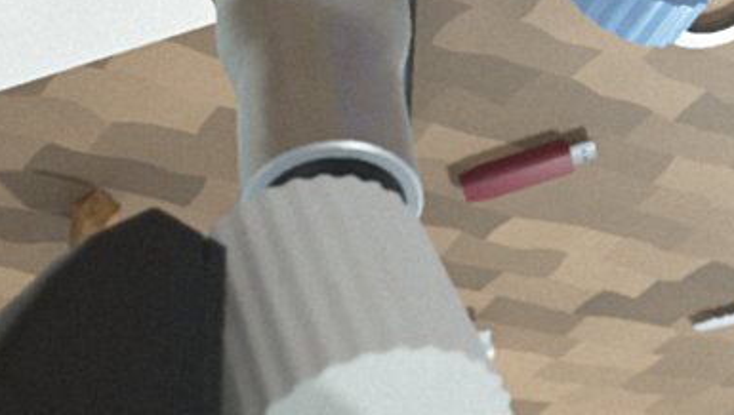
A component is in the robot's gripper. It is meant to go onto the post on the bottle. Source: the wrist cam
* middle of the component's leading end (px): [304, 278]
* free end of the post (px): [332, 210]
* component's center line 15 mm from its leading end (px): [348, 396]
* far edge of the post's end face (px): [336, 270]
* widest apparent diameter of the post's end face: 184 px
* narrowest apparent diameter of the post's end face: 126 px
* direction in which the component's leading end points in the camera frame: [-0.30, -0.48, 0.83]
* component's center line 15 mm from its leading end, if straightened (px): [314, 413]
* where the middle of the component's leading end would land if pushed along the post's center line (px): [297, 186]

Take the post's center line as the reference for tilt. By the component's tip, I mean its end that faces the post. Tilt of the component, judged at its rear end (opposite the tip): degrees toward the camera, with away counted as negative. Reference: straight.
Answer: 6°

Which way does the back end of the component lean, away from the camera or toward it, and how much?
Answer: Toward the camera, 6 degrees.

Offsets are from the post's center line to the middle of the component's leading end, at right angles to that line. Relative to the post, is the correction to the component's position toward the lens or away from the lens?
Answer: Away from the lens

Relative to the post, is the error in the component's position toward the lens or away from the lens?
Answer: Toward the lens

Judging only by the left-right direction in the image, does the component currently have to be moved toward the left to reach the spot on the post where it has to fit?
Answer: No

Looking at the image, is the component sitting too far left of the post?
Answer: Yes

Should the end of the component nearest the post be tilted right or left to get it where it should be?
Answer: right
